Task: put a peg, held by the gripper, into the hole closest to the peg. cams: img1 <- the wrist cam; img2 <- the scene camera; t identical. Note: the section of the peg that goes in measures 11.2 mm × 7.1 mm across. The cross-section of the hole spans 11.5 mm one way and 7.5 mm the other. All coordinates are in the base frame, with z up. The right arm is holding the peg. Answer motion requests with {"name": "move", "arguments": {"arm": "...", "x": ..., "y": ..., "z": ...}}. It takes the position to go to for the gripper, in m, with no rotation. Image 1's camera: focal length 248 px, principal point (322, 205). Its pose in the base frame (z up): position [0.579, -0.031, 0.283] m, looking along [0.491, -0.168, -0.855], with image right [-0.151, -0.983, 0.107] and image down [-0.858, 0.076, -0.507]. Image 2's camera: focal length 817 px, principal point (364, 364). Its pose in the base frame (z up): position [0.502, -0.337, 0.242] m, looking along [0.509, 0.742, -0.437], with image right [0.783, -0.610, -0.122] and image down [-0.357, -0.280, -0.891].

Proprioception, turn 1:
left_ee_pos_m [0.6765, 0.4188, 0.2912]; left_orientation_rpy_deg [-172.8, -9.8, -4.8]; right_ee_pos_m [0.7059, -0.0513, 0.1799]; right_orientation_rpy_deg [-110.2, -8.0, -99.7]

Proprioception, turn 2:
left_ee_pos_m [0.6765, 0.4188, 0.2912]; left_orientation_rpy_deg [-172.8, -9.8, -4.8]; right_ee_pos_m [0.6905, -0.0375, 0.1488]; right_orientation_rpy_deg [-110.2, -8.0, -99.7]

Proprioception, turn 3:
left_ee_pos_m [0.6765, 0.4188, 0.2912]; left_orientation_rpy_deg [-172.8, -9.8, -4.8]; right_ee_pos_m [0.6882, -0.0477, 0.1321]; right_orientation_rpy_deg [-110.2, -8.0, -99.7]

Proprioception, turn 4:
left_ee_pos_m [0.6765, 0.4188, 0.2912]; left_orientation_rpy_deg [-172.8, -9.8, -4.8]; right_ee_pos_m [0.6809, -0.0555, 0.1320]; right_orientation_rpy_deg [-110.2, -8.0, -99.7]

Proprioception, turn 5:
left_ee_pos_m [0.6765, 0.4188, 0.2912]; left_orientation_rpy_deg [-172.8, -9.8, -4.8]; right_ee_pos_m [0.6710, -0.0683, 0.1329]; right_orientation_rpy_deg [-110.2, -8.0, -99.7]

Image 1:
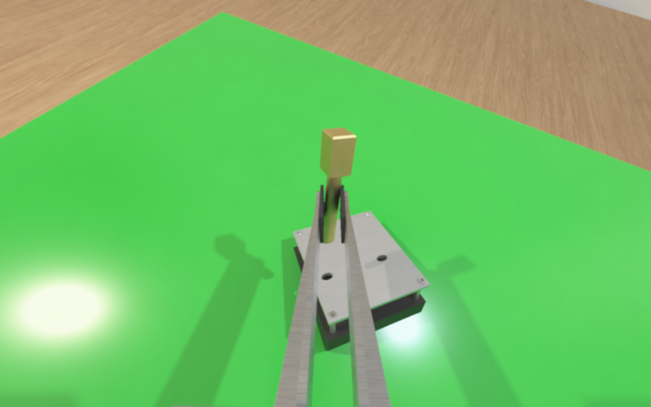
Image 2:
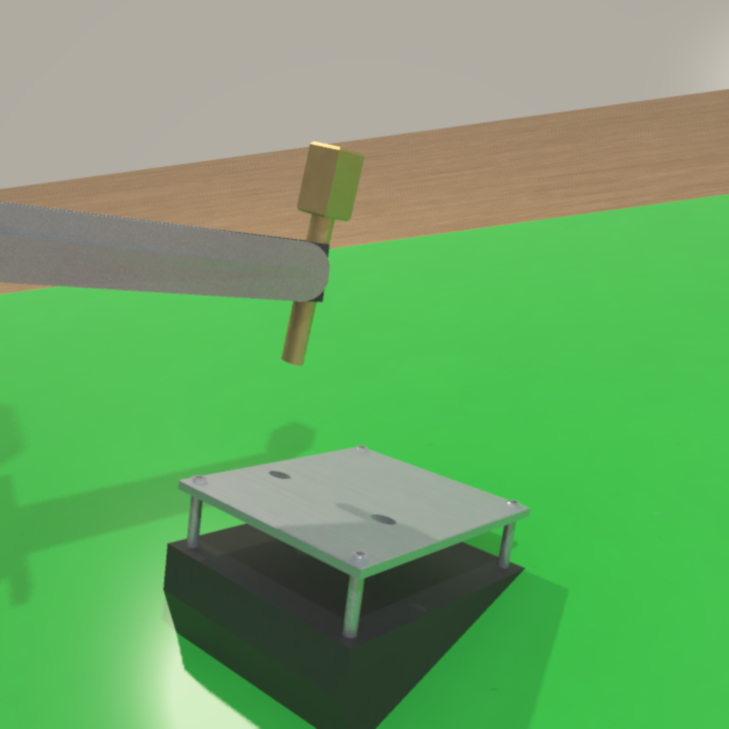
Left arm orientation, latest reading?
[-172.8, -9.8, -4.8]
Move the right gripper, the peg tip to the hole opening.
{"name": "move", "arguments": {"arm": "right", "x": 0.6540, "y": -0.0707, "z": 0.0861}}
